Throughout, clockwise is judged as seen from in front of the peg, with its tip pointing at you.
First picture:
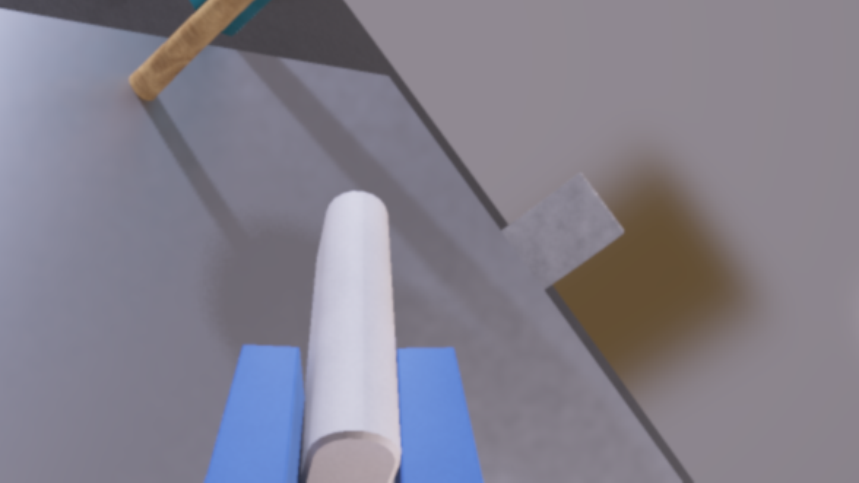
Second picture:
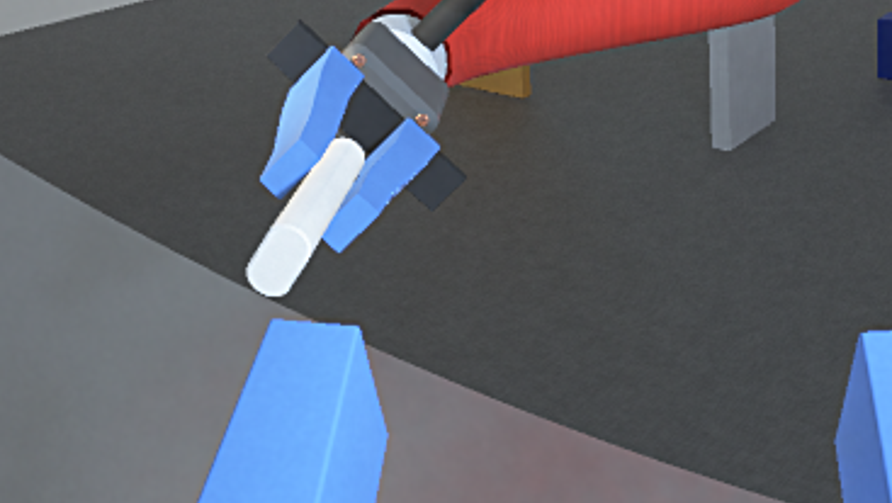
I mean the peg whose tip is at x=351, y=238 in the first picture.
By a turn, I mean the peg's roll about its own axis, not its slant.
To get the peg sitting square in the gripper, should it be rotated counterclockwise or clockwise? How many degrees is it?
clockwise, 10.9°
